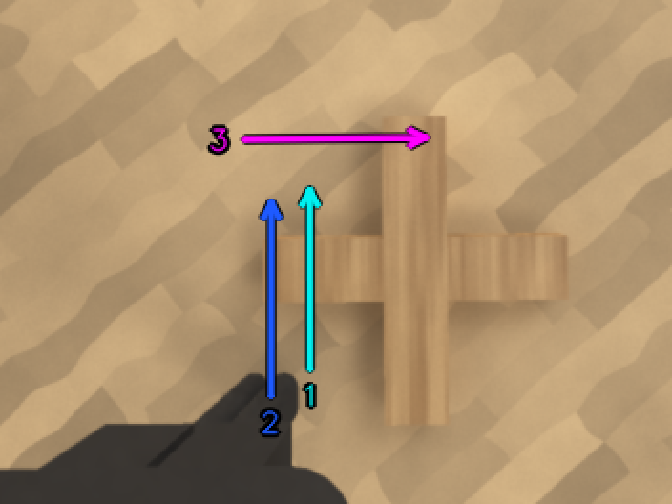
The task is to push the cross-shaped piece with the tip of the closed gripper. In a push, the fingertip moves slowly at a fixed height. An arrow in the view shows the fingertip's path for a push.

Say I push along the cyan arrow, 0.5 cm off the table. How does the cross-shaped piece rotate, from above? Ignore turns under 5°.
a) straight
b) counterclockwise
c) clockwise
c
